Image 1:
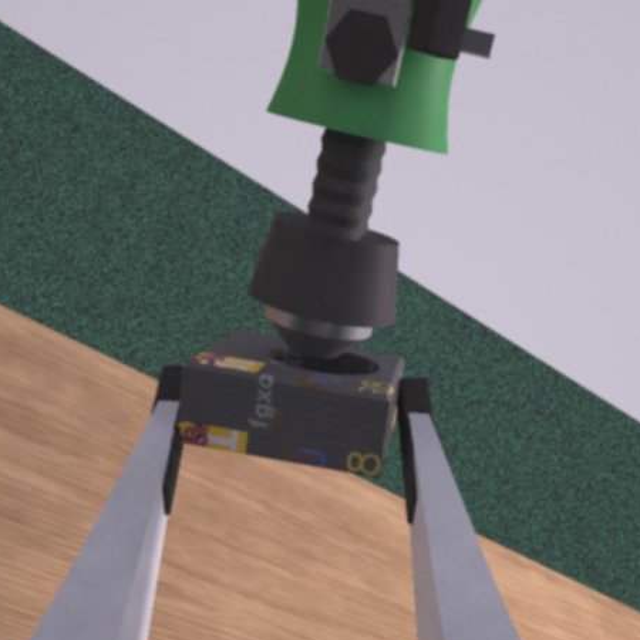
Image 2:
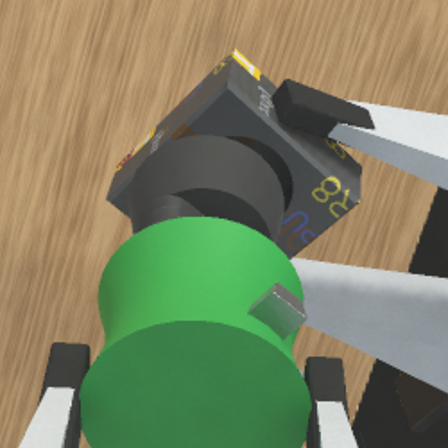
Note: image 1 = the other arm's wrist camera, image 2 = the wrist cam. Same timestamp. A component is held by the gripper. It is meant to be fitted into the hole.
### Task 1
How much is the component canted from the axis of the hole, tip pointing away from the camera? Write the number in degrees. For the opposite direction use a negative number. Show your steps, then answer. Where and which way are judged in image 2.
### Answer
If it were straight, the component would be seen about 31° from end-on
It's seen about 29° from end-on
Its rear end leans 31 - 29 = 2° closer to the camera, so its tip points farther from the camera
Final answer: +2

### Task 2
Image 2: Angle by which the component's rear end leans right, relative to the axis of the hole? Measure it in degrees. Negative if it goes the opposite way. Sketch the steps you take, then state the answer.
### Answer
Tip at [208, 182]
50 mm back along its center line: [200, 321]
If it were straight, that would be at [176, 327]
The difference has a component of 22.5 px right
At about 5.75 px/mm, that's 22.5 / 5.75 = 3.9 mm
Its rear end leans asin(3.9 / 50) = 4° that way, so its tip points left
Final answer: +4
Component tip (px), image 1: [312, 349]
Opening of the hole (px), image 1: [324, 359]
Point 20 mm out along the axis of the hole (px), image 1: [337, 263]
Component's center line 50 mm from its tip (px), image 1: [363, 107]
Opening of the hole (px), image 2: [237, 186]
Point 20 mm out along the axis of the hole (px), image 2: [228, 238]
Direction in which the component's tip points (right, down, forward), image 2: [-0.05, -0.63, 0.78]
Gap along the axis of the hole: 0.6 mm
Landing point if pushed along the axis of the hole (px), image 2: [208, 180]
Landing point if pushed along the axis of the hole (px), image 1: [311, 352]
